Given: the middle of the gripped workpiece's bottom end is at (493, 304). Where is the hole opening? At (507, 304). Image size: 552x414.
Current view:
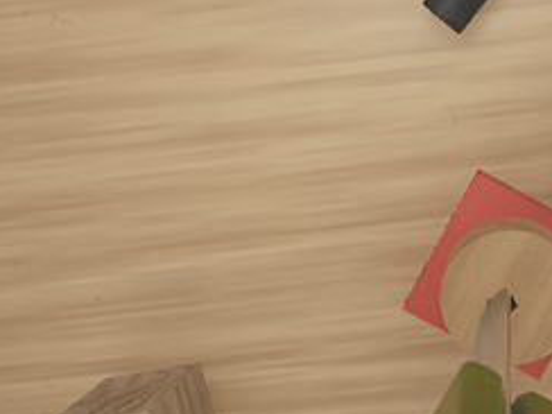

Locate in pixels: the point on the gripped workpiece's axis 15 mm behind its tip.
(493, 333)

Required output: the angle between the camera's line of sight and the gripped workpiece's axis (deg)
20°

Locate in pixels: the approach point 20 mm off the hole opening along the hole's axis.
(509, 345)

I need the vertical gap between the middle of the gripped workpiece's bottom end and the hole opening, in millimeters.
0.1 mm

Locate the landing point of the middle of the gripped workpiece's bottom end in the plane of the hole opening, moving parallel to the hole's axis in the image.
(493, 304)

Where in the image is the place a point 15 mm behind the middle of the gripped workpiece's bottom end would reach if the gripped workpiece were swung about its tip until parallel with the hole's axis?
(493, 333)

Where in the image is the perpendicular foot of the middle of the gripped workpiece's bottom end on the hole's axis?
(507, 304)

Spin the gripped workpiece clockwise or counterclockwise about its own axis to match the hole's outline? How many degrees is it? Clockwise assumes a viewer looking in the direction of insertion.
Unclear from this view: somewhere between 23° clockwise and 7° counterclockwise. I'd look again from closer, or from another side.

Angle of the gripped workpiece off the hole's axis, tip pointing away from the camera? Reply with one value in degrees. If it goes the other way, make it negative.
0

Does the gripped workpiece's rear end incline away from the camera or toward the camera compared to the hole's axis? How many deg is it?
0°

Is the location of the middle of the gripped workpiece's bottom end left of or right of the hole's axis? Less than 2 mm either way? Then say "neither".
left

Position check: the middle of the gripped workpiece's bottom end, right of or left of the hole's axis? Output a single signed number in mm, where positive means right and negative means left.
-2.8
